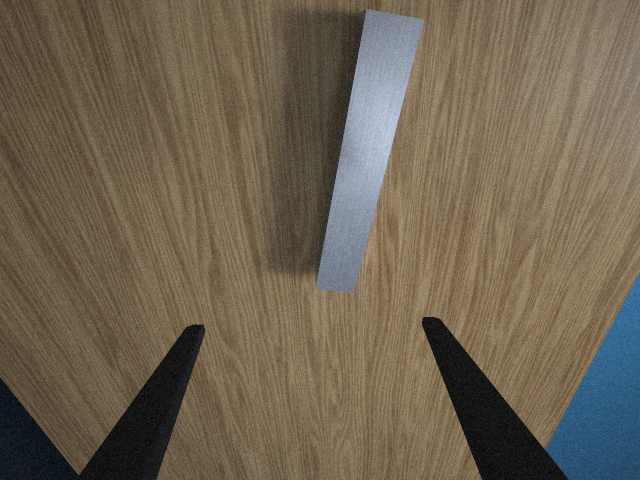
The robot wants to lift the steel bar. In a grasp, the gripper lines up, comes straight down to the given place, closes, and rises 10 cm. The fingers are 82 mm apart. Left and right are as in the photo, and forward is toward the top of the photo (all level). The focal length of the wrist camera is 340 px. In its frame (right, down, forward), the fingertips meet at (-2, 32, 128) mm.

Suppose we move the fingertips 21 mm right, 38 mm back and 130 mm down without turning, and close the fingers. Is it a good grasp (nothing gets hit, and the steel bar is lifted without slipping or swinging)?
No

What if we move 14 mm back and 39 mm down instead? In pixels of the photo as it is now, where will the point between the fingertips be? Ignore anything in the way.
(312, 287)

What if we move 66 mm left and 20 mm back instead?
(149, 364)

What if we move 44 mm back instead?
(315, 397)

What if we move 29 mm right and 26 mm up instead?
(406, 380)
